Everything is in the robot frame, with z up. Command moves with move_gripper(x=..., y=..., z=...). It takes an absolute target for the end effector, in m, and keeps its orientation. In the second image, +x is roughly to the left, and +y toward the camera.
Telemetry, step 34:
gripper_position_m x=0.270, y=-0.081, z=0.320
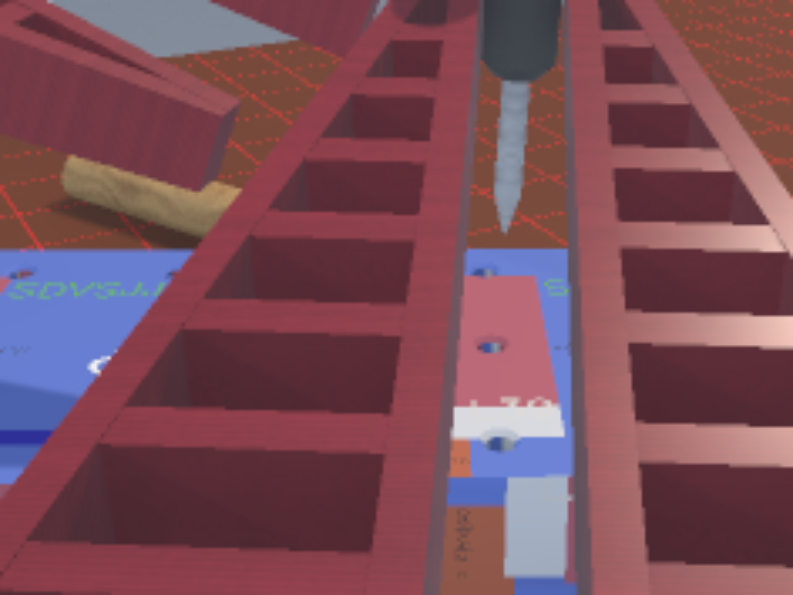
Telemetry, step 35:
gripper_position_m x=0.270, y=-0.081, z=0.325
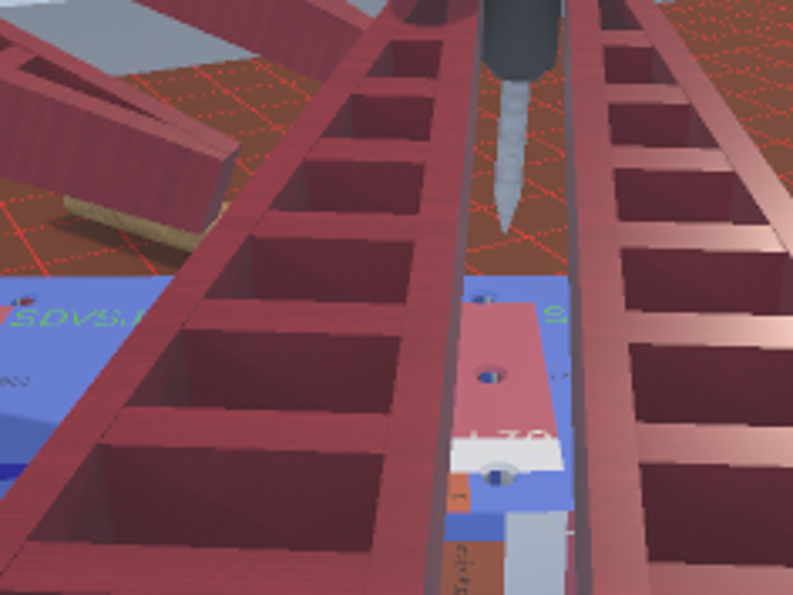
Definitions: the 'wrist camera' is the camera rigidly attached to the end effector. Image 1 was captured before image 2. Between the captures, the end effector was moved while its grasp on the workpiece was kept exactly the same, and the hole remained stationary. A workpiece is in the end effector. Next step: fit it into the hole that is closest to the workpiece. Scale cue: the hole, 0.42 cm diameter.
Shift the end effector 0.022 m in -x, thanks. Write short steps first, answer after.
Now at x=0.270, y=-0.081, z=0.325
Move by x=-0.022, y=0.000, z=0.000
x: 0.270 - 0.022 = 0.248
y: -0.081 + 0.000 = -0.081
z: 0.325 + 0.000 = 0.325
Answer: move_gripper(x=0.248, y=-0.081, z=0.325)

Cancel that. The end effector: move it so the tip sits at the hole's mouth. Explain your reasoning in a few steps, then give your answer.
Now at x=0.270, y=-0.081, z=0.325
Move by x=0.000, y=-0.008, z=-0.039
x: 0.270 + 0.000 = 0.270
y: -0.081 - 0.008 = -0.089
z: 0.325 - 0.039 = 0.286
Answer: move_gripper(x=0.270, y=-0.089, z=0.286)
